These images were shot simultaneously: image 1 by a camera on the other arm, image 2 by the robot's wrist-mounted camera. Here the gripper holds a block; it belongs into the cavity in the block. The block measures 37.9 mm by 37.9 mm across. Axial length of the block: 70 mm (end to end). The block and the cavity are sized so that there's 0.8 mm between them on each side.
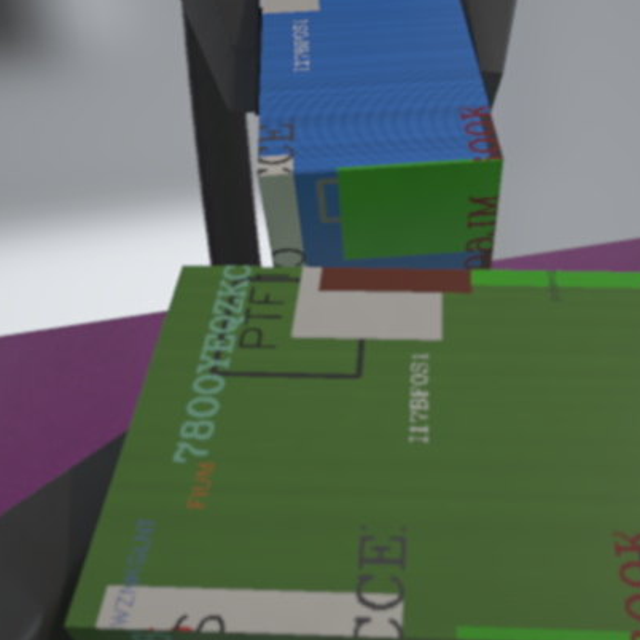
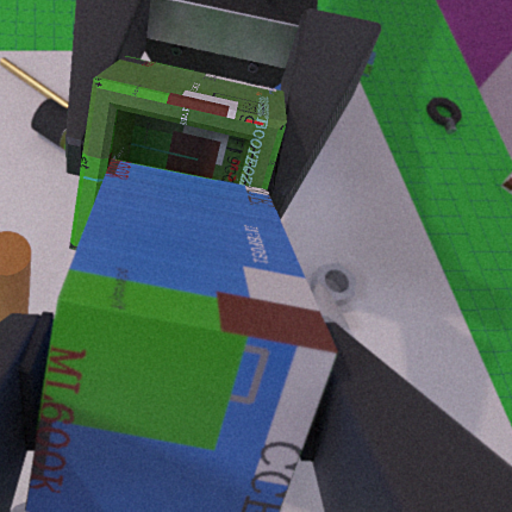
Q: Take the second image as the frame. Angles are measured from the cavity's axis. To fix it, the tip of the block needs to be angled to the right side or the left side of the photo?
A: It needs to be angled to the right side.
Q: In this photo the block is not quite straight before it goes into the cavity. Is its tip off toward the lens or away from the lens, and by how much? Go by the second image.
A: Away from the lens, 5°
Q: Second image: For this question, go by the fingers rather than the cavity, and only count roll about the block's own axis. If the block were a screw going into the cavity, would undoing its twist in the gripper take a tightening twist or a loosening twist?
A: It would take a loosening twist of 11 degrees.
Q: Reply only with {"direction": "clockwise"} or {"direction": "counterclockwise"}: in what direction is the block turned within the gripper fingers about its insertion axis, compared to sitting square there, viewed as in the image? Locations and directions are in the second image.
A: {"direction": "clockwise"}
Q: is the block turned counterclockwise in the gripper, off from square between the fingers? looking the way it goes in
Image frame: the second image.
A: no
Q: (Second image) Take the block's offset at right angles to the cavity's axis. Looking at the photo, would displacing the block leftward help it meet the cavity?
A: Yes
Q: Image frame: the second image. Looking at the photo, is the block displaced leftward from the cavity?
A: No
